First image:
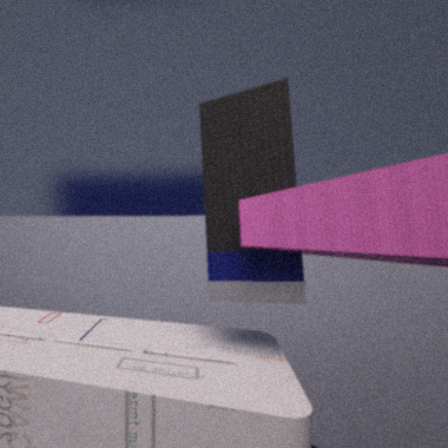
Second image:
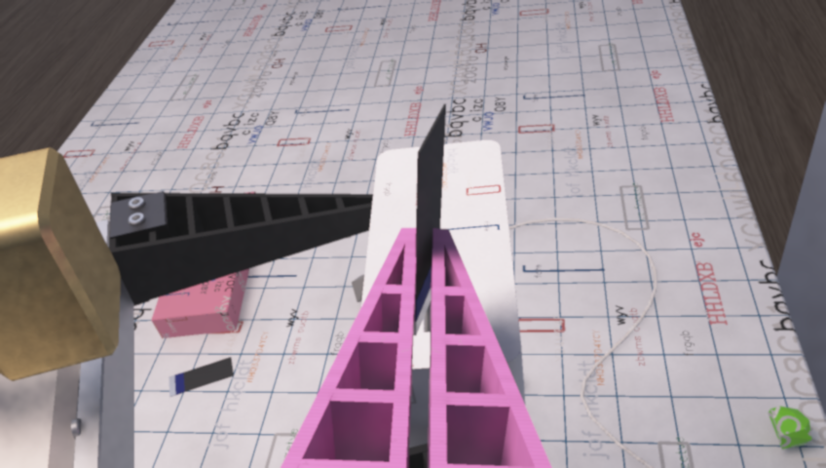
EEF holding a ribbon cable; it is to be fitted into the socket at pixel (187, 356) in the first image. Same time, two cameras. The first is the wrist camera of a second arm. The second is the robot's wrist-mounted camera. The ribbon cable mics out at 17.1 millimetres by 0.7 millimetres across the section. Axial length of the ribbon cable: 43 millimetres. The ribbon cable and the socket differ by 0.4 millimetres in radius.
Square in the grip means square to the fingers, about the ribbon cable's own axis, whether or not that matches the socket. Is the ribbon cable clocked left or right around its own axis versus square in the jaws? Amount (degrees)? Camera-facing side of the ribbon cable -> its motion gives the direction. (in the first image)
left, 15°
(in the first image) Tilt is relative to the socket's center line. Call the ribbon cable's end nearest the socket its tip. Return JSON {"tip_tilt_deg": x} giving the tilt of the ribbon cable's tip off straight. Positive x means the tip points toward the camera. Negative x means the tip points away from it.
{"tip_tilt_deg": 9}
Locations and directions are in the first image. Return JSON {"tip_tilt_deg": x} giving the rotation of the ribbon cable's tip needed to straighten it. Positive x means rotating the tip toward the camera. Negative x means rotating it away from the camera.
{"tip_tilt_deg": -9}
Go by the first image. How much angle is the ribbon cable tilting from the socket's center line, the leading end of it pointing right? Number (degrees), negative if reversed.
4
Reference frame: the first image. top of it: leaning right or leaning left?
left
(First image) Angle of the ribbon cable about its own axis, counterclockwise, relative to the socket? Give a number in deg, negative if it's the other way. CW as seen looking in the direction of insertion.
-15
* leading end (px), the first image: (254, 302)
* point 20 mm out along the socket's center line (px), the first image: (188, 259)
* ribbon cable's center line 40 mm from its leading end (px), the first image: (241, 105)
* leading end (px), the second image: (426, 306)
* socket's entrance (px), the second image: (428, 301)
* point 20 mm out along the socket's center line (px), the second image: (415, 238)
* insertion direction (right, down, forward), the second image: [0.14, 0.73, 0.66]
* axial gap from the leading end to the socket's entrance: 12 mm
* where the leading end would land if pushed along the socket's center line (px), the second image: (433, 343)
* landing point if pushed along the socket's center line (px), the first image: (253, 362)
